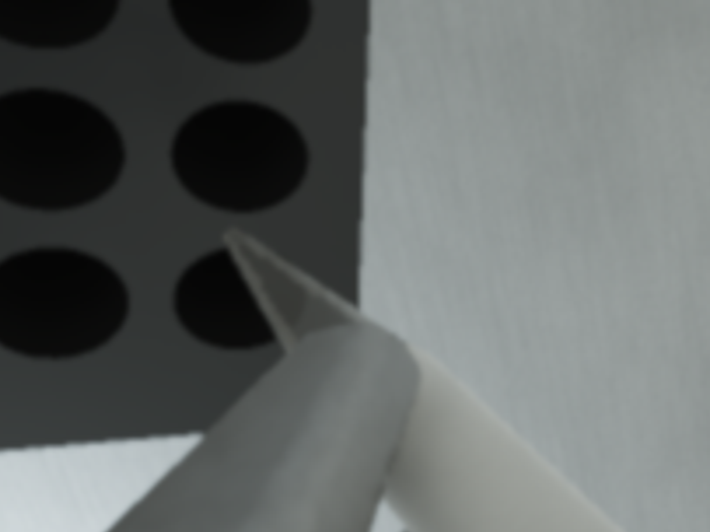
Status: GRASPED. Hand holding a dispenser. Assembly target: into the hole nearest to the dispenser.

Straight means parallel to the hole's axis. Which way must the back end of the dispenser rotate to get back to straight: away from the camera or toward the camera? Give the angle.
Away from the camera, 2°
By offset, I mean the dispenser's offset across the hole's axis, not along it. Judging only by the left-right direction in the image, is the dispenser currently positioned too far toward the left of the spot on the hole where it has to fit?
Yes
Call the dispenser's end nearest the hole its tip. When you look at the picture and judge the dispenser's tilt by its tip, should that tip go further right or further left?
The tip should go further right.
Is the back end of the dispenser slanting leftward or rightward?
It slants rightward.
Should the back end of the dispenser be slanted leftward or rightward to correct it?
It should be slanted leftward.
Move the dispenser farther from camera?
No
